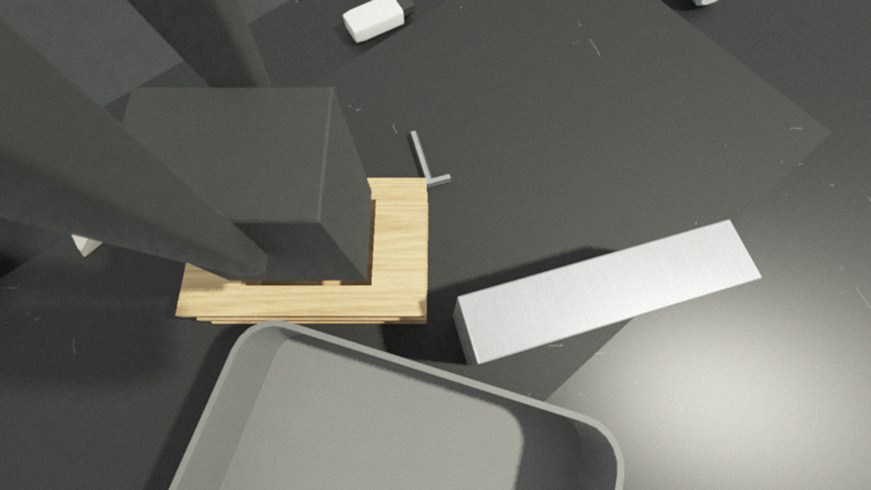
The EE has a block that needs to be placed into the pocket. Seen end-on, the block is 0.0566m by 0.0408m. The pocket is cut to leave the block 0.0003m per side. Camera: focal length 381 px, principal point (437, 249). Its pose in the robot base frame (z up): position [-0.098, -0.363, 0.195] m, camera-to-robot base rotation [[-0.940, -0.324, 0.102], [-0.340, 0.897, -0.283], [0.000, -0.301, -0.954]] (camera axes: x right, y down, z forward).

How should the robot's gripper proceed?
It's lined up and straight, so slide it straight in.
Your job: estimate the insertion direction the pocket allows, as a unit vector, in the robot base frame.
[0.00, 0.00, -1.00]
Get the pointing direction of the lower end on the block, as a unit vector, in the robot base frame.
[0.00, 0.00, -1.00]
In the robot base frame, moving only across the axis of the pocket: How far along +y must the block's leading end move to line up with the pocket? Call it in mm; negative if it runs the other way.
-0.2
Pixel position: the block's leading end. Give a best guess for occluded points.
(303, 234)
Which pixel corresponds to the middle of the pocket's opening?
(310, 240)
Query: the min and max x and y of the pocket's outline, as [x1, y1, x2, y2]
[240, 199, 376, 286]
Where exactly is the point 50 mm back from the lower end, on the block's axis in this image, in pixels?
(248, 179)
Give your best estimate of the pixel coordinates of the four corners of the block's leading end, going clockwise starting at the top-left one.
(246, 192), (370, 192), (365, 279), (231, 279)
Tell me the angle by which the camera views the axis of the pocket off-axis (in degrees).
26°
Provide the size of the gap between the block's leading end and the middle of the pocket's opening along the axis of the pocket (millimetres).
9.1 mm
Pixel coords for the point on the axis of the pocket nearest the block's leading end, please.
(304, 234)
